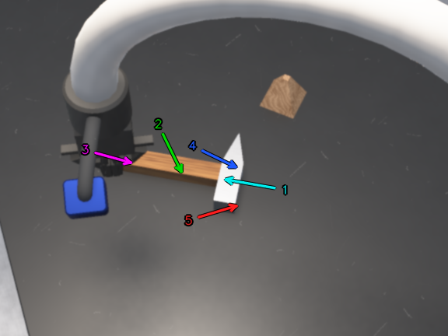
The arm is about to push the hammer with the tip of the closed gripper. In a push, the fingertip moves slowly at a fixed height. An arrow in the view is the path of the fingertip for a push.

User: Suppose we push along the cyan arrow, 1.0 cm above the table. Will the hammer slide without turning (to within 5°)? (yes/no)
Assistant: yes
